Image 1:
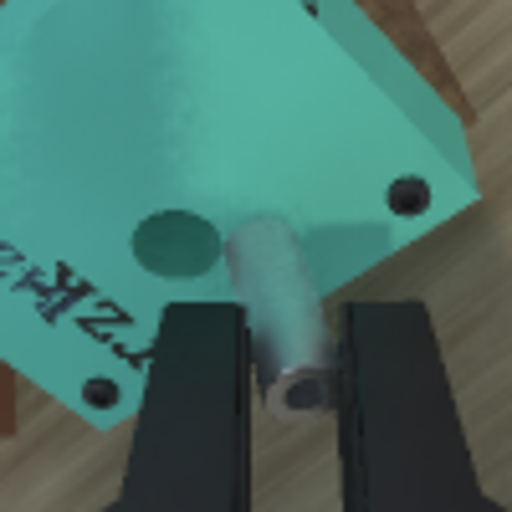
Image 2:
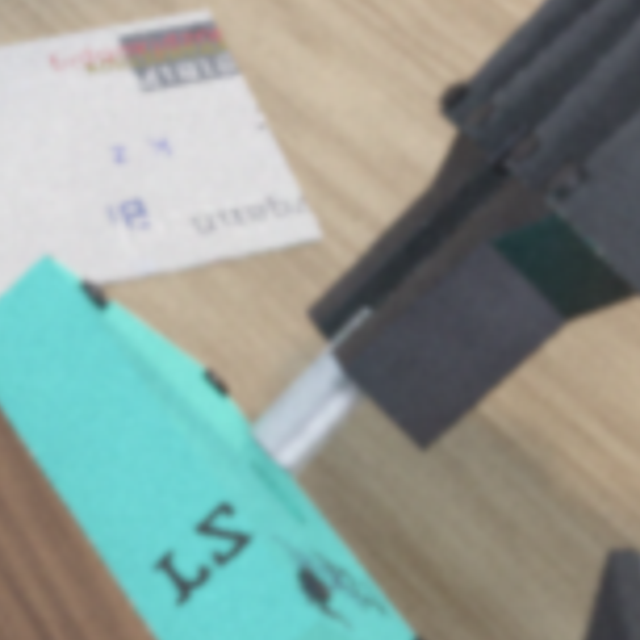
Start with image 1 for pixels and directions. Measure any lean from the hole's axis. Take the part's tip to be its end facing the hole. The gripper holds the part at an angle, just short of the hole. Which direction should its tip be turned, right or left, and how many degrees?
Right, 11 degrees

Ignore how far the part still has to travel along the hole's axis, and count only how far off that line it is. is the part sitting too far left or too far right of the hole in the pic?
too far right

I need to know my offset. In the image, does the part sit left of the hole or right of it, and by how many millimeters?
Right of it, 9 mm

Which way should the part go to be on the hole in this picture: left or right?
left

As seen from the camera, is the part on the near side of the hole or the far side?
near
